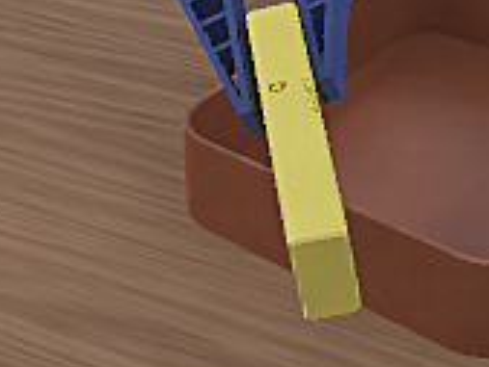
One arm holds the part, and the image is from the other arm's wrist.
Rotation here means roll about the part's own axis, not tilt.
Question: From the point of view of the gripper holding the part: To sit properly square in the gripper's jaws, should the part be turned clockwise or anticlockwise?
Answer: Clockwise

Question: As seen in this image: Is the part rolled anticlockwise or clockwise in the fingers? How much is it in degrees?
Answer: Clockwise, 16°

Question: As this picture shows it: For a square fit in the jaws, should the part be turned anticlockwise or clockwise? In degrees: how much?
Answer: Anticlockwise, 16°

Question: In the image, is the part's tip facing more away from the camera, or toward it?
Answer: Toward
